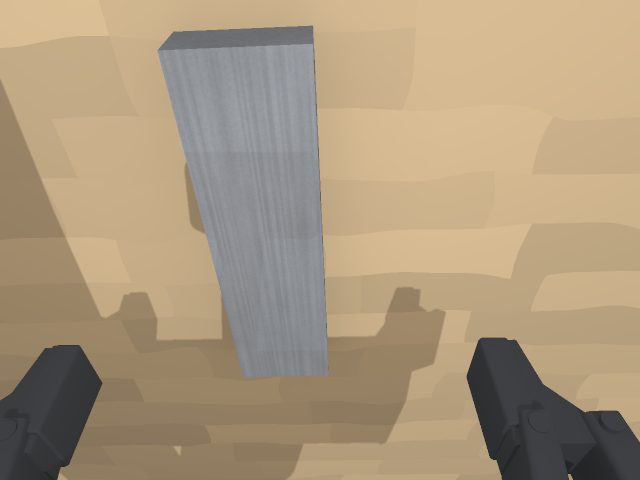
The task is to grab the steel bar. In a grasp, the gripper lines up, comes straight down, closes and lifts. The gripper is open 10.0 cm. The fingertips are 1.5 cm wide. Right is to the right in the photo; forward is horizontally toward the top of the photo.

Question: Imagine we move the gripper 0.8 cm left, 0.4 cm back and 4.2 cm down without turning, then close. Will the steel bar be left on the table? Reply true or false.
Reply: true

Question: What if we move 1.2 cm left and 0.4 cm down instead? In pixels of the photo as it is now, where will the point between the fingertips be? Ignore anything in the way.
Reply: (237, 347)

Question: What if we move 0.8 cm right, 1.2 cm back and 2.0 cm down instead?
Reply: (313, 328)

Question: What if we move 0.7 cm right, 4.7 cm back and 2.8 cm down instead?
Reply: (310, 371)
